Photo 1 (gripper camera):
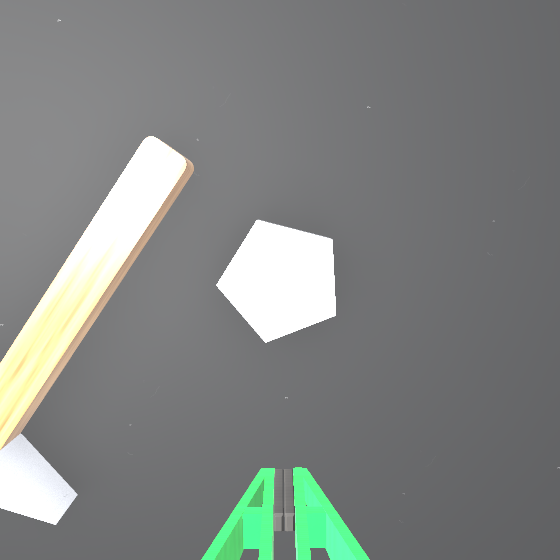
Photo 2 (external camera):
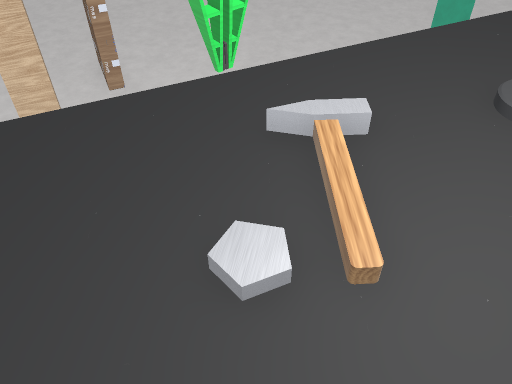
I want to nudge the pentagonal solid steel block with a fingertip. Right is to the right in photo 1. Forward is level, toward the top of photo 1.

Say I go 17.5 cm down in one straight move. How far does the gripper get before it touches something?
About 16.5 cm
